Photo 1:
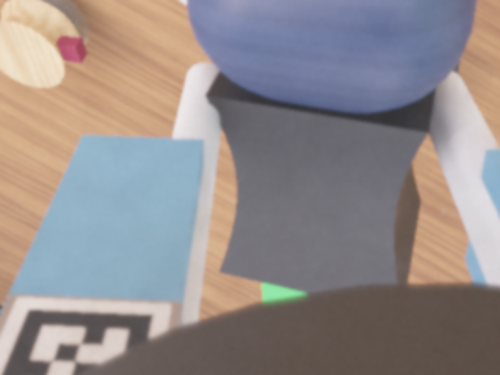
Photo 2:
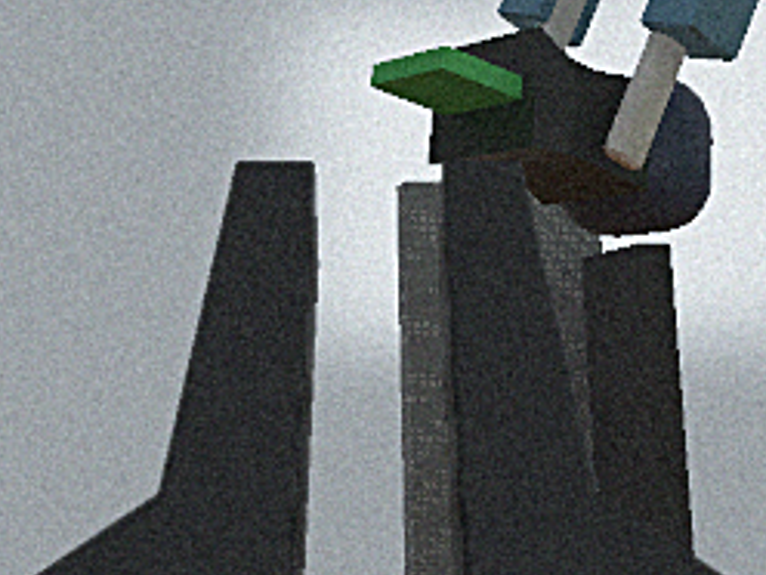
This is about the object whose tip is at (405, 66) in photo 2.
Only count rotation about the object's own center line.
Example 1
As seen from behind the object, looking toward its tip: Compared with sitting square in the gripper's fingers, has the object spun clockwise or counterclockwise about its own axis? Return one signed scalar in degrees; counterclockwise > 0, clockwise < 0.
-16

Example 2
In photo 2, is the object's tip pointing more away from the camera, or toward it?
toward
